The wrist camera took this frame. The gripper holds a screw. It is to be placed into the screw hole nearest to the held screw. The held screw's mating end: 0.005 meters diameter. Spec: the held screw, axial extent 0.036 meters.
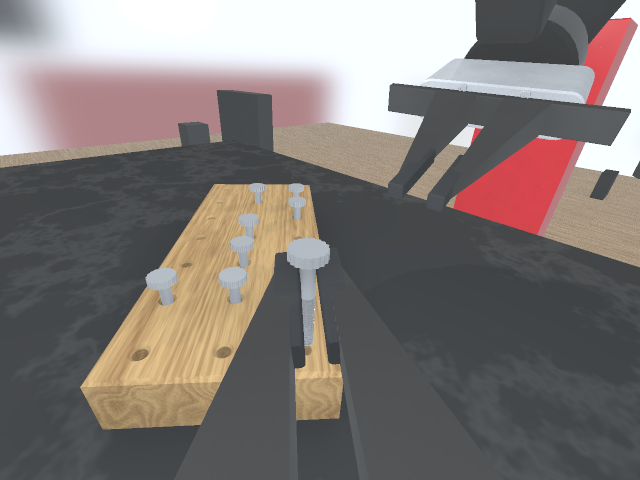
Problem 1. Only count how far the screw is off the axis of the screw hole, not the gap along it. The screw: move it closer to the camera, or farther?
Farther
